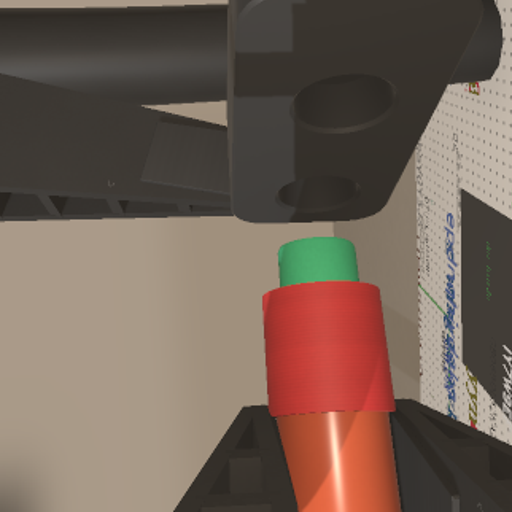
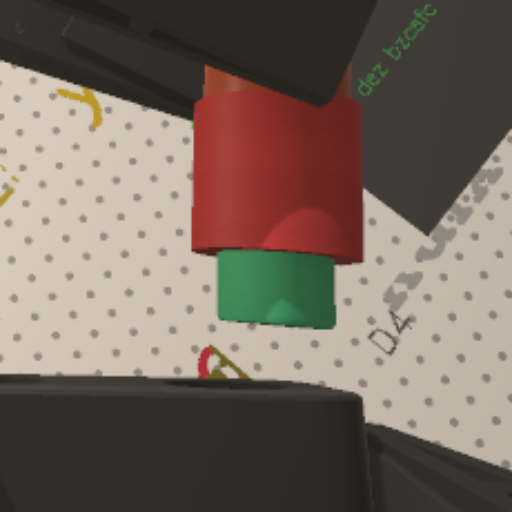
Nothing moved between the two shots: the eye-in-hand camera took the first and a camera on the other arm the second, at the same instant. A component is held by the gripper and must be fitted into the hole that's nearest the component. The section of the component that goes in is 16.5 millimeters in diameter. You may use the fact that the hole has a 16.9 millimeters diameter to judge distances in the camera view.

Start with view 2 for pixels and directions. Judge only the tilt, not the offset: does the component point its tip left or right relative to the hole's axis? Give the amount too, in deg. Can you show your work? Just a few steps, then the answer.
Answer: Tip at [274, 324]
30 mm back along its center line: [275, 127]
If it were straight, that would be at [260, 126]
The difference has a component of 15.2 px right
At about 6.86 px/mm, that's 15.2 / 6.86 = 2.2 mm
Its rear end leans asin(2.2 / 30) = 4° that way, so its tip points left
So: Left, 4°
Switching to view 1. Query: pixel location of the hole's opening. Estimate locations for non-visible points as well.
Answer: [317, 195]
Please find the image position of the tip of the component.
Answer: [315, 247]
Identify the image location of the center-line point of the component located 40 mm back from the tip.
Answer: [335, 455]
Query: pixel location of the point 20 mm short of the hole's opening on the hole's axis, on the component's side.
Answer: [328, 288]
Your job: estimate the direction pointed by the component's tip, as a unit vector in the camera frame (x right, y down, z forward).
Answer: [-0.04, -0.90, 0.44]
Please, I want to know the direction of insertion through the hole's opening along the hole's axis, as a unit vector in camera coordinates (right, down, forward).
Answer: [-0.05, -0.86, 0.51]
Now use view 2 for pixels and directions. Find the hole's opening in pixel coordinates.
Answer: [224, 384]
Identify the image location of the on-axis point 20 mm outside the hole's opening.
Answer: [216, 247]
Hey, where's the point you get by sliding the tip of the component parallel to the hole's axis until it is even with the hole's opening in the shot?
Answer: [279, 385]
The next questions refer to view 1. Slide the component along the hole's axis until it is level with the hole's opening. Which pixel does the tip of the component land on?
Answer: [311, 210]
